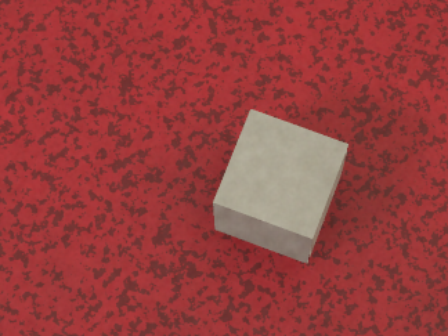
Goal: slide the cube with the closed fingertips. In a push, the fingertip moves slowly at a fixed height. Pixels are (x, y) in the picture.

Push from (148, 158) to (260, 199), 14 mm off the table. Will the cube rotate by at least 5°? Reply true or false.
true
